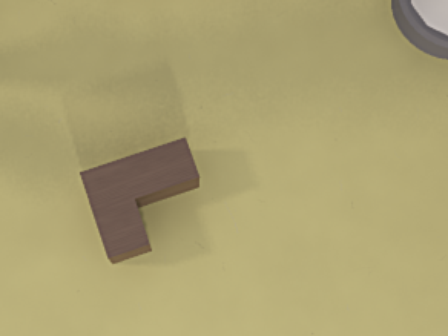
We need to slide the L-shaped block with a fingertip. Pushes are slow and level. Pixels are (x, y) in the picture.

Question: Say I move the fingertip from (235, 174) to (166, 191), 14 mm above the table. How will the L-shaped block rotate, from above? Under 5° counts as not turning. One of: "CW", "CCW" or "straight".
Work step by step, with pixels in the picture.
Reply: In the picture, it goes mostly left.
The center of mass is at (135, 195).
The push's line passes through the center of mass.
Pushing left, through the center of mass, slides it with almost no turn.
Answer: straight
